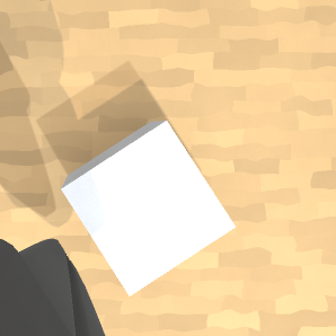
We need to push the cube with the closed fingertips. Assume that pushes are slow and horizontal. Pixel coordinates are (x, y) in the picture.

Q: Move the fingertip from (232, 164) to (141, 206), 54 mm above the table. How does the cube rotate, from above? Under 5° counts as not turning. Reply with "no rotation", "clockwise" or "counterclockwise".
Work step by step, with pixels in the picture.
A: In the picture, it goes mostly left.
The center of mass is at (141, 197). Projected to the push's height, it's at (146, 205).
The push's line passes through the center of mass.
Pushing left, through the center of mass, slides it with almost no turn.
Answer: no rotation
